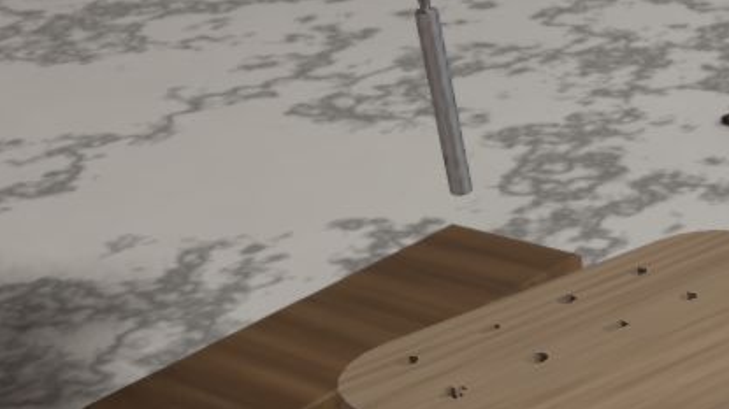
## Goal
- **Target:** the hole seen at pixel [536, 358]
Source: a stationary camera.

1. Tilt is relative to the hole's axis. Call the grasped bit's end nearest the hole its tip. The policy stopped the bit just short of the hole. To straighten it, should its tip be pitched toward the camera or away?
Its tip should be pitched away from the camera.
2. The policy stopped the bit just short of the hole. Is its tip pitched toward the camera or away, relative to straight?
Its tip is pitched toward the camera.
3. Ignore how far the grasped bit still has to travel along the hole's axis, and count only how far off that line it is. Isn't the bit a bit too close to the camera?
Yes
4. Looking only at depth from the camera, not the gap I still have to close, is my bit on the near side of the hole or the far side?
It's on the near side.
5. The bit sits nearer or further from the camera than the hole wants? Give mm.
Nearer, 1.1 mm.
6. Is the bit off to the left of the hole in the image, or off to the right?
It's off to the left.
